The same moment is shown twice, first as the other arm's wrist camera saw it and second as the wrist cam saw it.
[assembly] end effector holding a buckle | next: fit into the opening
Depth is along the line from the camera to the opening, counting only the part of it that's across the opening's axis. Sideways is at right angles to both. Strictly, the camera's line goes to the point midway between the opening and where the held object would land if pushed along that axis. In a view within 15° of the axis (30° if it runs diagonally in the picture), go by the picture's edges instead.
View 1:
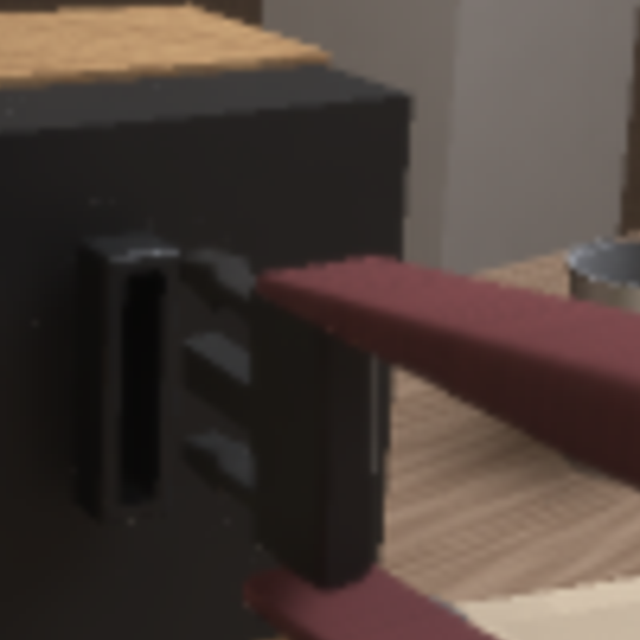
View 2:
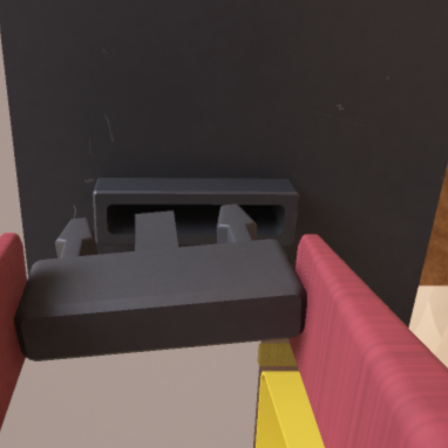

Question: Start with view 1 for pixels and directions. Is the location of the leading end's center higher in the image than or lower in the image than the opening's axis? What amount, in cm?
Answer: higher, 0.74 cm
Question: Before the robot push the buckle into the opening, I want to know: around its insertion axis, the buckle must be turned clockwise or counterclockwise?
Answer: Clockwise
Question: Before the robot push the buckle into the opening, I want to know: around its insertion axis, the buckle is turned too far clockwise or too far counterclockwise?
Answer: Too far counterclockwise
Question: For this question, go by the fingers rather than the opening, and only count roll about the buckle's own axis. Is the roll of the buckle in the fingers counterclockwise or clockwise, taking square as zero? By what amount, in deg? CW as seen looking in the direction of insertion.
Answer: counterclockwise, 5.1°
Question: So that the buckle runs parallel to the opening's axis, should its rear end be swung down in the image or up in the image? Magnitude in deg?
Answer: up, 1.6°
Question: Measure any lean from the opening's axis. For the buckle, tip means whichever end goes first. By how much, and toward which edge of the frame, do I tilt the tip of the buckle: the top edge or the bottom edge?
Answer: 1.6° toward the bottom edge
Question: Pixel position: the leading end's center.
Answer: (196, 357)
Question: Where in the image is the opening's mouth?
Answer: (141, 390)
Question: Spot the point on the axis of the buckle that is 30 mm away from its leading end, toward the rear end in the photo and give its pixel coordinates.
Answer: (337, 450)
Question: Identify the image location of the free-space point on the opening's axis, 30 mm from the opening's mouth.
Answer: (272, 476)
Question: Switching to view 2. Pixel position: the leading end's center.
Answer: (155, 225)
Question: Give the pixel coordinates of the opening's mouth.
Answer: (195, 219)
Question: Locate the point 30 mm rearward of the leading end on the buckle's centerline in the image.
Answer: (161, 317)
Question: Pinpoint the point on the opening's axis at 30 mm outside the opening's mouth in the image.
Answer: (206, 300)
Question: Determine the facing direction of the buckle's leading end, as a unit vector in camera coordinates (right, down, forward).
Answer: [-0.05, -0.46, 0.88]
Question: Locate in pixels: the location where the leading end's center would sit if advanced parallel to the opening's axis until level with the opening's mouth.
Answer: (156, 206)
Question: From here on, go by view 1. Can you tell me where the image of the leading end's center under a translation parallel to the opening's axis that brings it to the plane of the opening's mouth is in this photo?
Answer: (160, 335)
